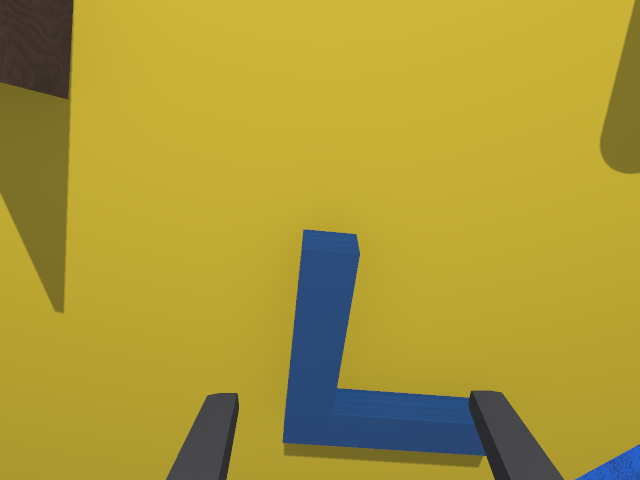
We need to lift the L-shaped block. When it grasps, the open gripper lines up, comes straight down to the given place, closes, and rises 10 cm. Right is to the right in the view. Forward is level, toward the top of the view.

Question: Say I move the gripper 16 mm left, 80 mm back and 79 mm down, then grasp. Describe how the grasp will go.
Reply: It's held firmly, and lifts cleanly.

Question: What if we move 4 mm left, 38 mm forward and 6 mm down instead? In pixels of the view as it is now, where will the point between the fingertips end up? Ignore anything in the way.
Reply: (340, 271)
